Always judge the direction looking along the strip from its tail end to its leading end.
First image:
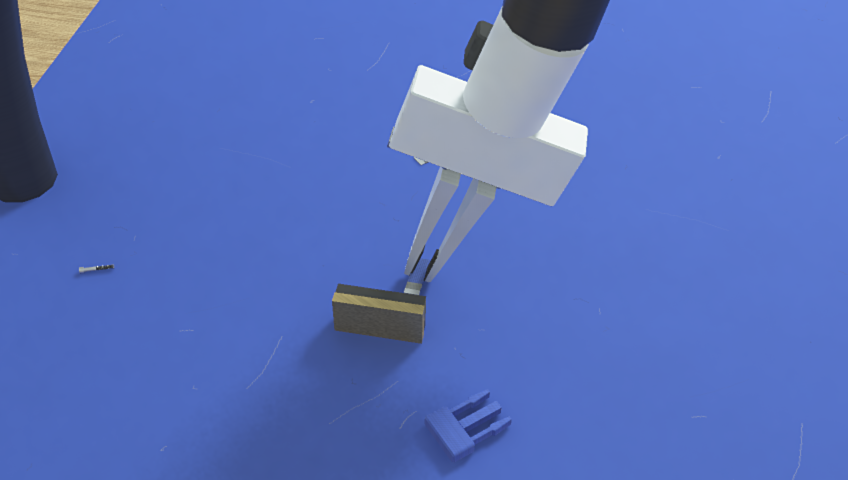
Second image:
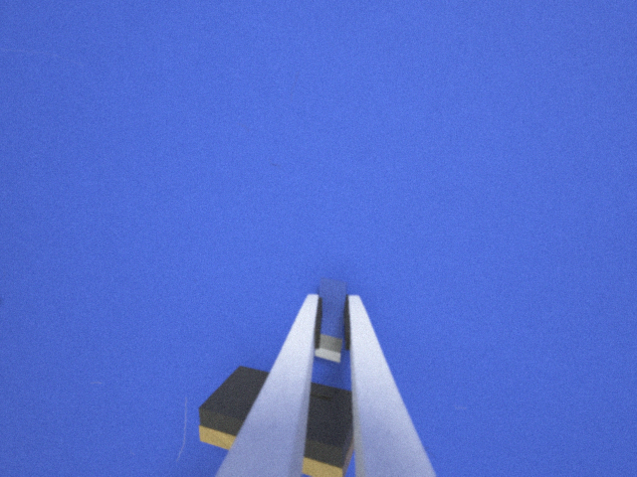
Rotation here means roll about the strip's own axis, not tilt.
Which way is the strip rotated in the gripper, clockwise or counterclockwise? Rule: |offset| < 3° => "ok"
clockwise

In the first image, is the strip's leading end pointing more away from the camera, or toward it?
toward

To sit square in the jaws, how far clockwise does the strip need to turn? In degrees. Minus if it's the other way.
-19
